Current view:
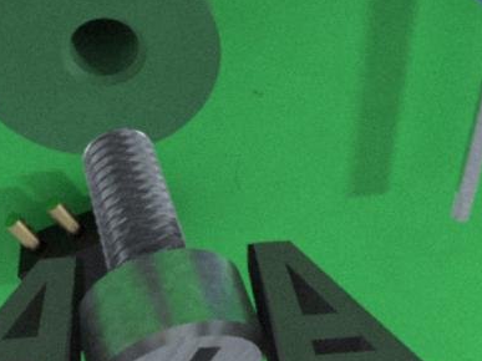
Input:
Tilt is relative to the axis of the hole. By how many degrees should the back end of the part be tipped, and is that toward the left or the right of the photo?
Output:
10°, toward the left.
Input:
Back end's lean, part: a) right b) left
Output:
a
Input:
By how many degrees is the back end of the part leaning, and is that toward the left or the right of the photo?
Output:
10°, toward the right.
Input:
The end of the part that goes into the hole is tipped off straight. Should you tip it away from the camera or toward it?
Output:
away
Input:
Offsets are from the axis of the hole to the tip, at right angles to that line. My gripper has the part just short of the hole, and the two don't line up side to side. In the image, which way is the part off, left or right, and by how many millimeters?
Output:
Right, 1.7 mm
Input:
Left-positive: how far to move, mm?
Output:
1.7 mm
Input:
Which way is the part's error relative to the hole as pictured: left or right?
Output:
Right
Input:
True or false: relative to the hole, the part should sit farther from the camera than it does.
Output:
False
